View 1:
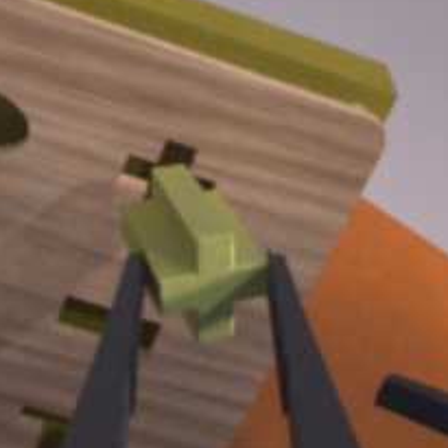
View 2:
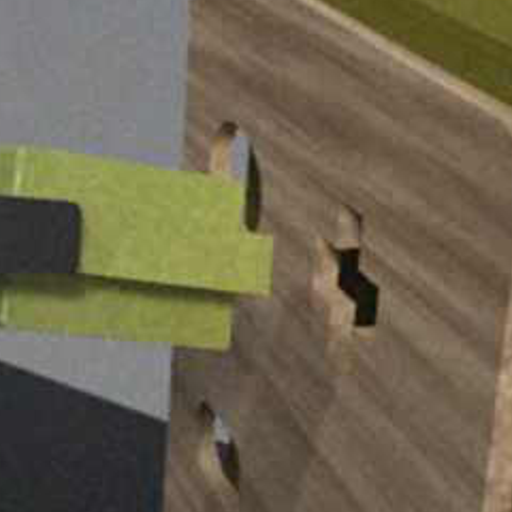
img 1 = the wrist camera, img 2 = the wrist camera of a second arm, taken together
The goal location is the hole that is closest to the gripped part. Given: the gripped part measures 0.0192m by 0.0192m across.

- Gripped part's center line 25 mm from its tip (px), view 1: (206, 274)
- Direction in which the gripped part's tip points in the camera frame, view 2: [0.85, 0.11, 0.51]
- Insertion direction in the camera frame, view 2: [0.98, -0.05, 0.21]
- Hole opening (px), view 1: (167, 181)
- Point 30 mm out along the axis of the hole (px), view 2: (96, 300)

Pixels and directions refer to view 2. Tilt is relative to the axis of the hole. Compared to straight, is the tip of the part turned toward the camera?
No
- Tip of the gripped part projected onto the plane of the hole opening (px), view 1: (173, 168)

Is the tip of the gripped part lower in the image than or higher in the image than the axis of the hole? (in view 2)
Higher

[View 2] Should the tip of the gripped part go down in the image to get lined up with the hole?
Yes

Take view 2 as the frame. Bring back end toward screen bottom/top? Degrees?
Toward screen bottom, 8°

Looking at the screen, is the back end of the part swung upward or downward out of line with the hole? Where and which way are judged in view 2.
upward
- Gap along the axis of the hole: 15.2 mm
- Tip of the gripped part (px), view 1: (168, 211)

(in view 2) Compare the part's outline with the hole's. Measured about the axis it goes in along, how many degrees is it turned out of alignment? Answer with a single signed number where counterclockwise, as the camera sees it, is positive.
+20 degrees

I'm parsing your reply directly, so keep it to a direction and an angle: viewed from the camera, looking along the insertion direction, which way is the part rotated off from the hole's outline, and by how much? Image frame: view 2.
counterclockwise 20°
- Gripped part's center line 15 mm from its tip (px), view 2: (113, 251)

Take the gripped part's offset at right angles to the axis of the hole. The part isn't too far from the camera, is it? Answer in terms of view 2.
No, it isn't.

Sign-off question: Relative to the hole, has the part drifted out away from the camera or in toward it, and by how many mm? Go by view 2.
In toward the camera, 1.3 mm
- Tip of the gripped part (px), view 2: (222, 265)
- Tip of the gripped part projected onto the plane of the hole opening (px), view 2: (347, 259)
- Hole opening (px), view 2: (344, 287)
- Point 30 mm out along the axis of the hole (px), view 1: (157, 274)
